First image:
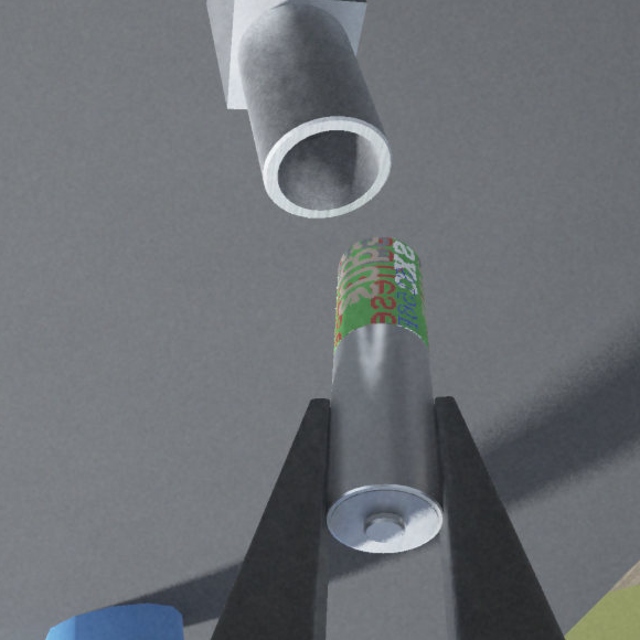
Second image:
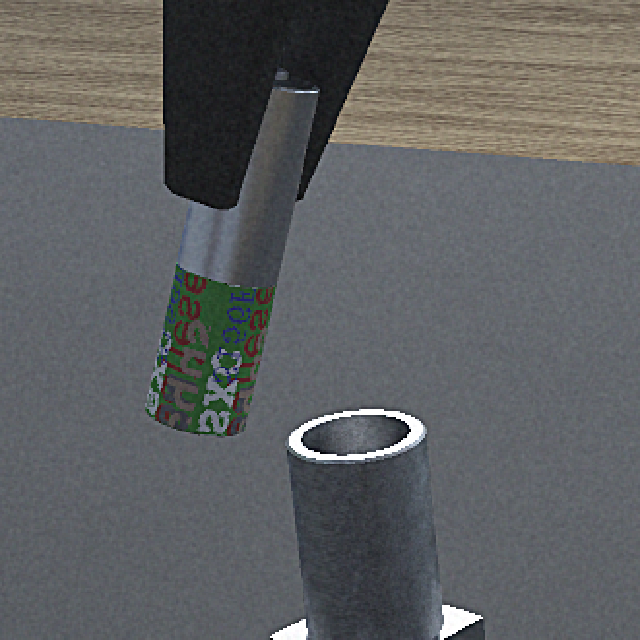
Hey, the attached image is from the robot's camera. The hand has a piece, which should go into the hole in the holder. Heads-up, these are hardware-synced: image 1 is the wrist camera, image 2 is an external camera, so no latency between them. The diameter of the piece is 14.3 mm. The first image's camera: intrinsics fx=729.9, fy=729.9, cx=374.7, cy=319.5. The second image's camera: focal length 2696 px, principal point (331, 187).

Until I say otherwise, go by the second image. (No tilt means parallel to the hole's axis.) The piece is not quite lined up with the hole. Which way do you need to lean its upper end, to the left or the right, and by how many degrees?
To the left, 18°

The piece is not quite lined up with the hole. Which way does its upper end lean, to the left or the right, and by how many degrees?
To the right, 18°

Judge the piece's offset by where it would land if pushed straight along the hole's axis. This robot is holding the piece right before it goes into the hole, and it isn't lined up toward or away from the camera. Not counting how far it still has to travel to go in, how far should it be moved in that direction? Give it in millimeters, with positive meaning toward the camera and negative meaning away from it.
+6.9 mm

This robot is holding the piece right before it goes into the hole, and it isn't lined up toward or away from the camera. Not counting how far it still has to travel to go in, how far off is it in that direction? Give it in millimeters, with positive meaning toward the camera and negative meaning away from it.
-6.9 mm

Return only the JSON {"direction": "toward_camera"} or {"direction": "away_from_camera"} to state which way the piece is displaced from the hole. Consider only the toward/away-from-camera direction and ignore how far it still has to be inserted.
{"direction": "away_from_camera"}

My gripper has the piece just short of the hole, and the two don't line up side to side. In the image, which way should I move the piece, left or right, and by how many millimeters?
Right, 22.0 mm

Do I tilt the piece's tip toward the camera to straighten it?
No.

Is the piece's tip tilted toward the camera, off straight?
Yes.
